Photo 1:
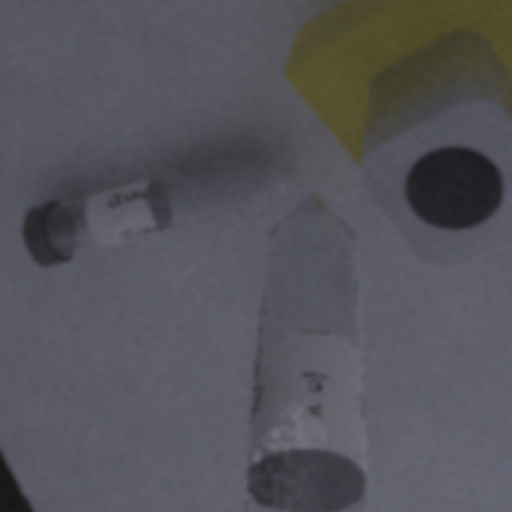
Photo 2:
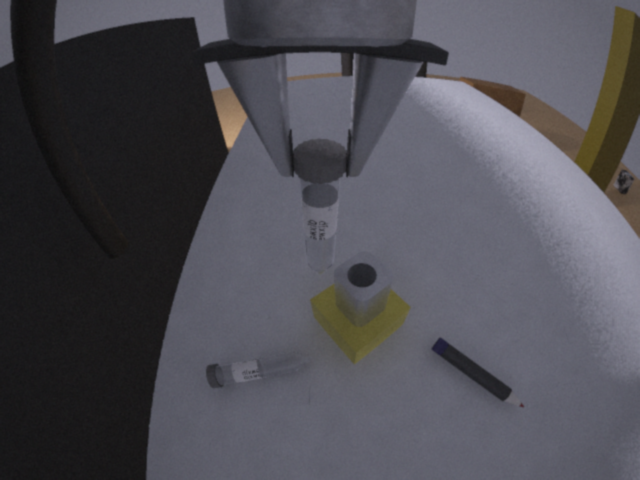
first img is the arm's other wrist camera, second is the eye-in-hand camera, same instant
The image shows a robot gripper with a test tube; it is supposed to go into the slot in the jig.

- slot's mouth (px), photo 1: (454, 189)
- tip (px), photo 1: (313, 201)
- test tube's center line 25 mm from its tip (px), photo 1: (311, 269)
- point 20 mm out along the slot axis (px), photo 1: (458, 234)
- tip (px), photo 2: (320, 271)
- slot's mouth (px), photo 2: (362, 274)
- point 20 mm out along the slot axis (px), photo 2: (363, 259)
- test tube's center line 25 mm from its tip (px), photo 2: (320, 253)
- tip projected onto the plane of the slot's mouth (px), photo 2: (320, 277)
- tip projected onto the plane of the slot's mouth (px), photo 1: (316, 184)
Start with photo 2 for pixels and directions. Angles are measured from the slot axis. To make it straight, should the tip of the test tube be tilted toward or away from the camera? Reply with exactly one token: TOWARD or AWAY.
TOWARD
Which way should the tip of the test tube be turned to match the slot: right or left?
Right
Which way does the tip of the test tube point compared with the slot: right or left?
Left
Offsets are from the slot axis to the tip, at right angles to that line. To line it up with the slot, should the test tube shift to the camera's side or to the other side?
the other side
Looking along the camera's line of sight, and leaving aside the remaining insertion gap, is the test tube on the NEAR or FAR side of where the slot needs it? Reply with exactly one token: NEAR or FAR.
NEAR
